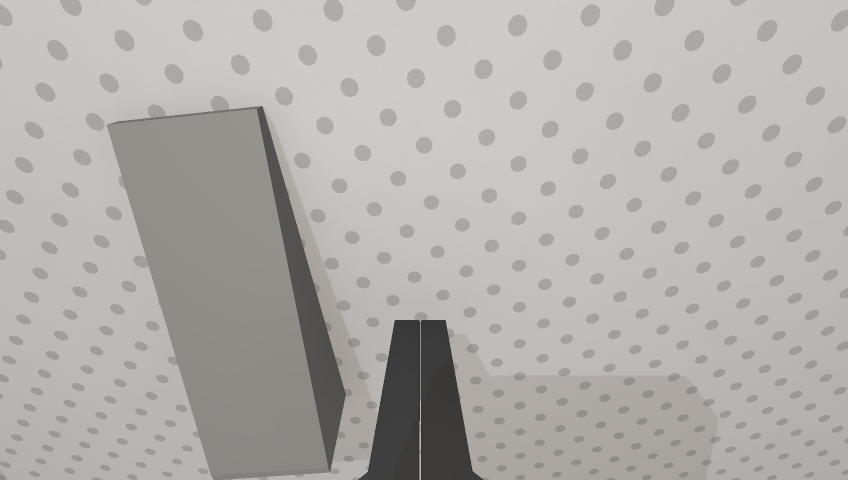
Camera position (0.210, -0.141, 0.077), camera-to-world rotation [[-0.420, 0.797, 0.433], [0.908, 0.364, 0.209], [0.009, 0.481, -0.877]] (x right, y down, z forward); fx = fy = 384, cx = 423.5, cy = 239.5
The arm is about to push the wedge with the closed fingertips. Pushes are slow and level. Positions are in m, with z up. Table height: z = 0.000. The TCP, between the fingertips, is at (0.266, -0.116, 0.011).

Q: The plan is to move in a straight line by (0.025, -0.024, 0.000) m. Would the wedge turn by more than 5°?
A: Yes.

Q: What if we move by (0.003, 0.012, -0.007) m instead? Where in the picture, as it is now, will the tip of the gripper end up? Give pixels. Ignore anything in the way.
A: (458, 340)
